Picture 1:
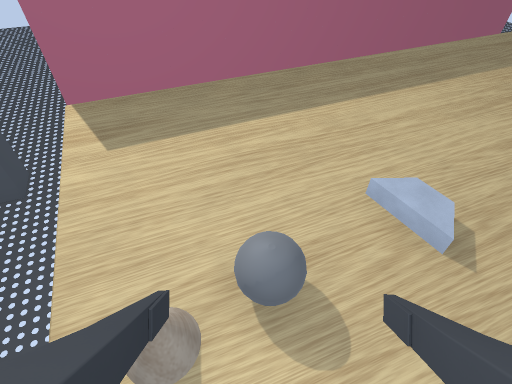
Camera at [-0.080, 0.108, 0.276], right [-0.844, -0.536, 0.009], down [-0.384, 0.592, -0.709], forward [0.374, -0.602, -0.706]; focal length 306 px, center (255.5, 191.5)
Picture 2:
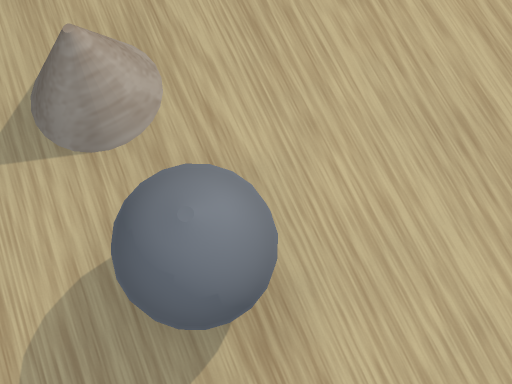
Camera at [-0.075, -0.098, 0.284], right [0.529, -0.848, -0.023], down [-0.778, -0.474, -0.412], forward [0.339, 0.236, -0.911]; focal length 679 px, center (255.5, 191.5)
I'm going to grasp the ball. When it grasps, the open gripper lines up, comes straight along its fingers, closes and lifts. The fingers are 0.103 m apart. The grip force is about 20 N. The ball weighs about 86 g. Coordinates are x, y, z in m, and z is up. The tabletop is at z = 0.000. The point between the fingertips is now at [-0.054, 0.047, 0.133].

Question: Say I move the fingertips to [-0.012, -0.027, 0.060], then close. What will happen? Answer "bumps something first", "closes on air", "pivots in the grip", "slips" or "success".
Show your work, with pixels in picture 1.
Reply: Open fingertips: [210, 245] and [332, 247]
Their height above the table: 0.060 m
Way in: clear.
The fingers overlap it by 0.011 m from their tips.
They meet a corner or a slope.
That's too steep for friction to hold.
Answer: slips

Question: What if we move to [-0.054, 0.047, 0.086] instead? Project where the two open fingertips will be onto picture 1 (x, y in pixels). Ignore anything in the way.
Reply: [184, 339] and [359, 342]

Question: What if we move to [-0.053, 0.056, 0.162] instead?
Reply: [137, 288] and [396, 292]

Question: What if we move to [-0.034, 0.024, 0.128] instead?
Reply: [172, 255] and [355, 259]

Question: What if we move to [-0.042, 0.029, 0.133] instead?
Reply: [175, 263] and [369, 267]

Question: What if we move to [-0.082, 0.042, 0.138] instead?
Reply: [220, 321] and [451, 325]
